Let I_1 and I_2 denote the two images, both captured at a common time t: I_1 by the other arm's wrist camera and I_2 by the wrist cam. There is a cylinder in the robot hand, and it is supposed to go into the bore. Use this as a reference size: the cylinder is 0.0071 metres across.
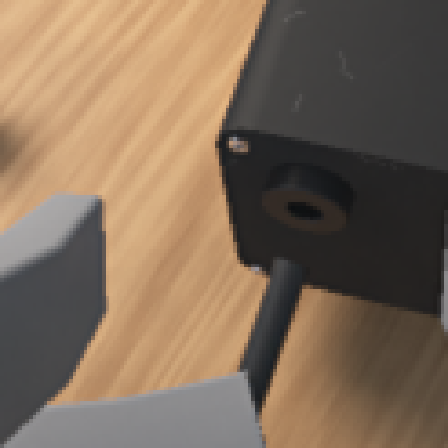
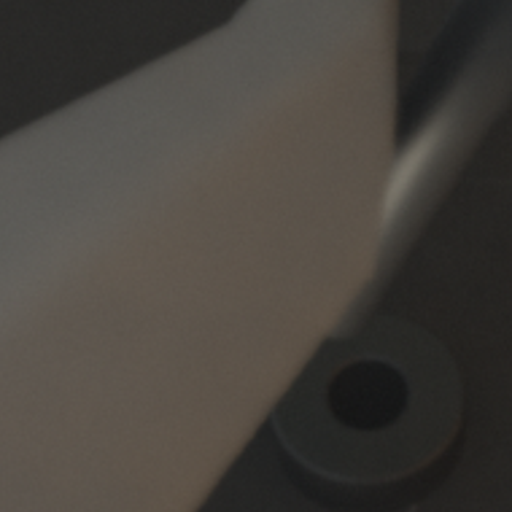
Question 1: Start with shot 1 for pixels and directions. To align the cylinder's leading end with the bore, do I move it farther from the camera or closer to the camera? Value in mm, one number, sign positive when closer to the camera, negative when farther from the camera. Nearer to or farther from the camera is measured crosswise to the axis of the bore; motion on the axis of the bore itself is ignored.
-2.7
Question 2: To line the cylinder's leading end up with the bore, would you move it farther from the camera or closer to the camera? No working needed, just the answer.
farther
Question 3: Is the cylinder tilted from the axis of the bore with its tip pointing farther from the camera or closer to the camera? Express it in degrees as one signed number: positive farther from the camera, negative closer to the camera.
-20
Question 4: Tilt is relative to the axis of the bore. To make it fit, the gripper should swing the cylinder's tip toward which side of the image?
Left
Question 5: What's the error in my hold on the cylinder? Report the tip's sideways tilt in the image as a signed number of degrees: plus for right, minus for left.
2°
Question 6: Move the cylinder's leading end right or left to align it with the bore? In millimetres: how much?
0.7 mm left
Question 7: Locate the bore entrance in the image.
(304, 211)
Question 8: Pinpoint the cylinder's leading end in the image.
(292, 263)
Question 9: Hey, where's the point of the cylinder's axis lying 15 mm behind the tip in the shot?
(268, 336)
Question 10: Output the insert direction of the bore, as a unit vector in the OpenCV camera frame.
[0.27, -0.87, 0.41]
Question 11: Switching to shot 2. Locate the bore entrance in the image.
(368, 392)
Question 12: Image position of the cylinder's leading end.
(335, 301)
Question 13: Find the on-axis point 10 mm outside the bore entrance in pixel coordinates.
(364, 330)
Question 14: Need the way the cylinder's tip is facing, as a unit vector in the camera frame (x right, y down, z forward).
[-0.34, 0.60, 0.72]
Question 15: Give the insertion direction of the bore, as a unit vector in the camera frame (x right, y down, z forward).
[-0.02, 0.71, 0.70]
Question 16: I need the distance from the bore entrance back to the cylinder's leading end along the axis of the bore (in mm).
12.8
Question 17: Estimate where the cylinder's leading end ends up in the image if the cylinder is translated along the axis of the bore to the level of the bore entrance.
(341, 381)
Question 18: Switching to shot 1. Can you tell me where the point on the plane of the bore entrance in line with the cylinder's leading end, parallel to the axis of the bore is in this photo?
(309, 207)
